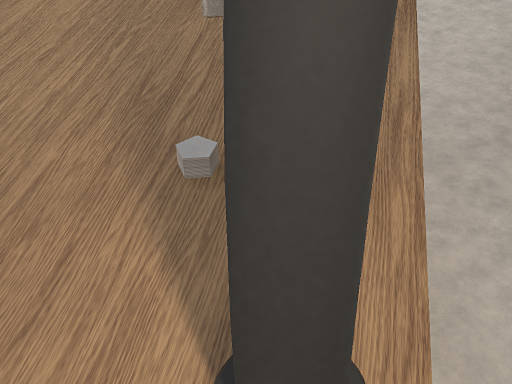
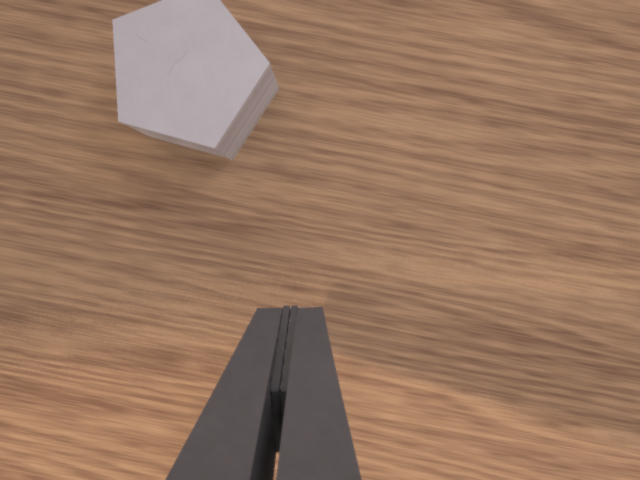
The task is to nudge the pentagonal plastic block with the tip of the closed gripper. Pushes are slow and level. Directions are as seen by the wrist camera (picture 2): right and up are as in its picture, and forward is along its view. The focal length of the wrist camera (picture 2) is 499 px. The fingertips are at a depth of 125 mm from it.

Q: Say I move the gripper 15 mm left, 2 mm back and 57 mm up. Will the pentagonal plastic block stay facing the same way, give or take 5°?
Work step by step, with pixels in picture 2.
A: The push goes from [292, 332] to [231, 101].
In picture 2, it goes mostly up.
The center of mass is at [196, 80]. Projected to the push's height, it's at [193, 77].
The push's line passes right of the center of mass.
Pushing up, right of the center of mass, turns it counterclockwise.
Answer: No.
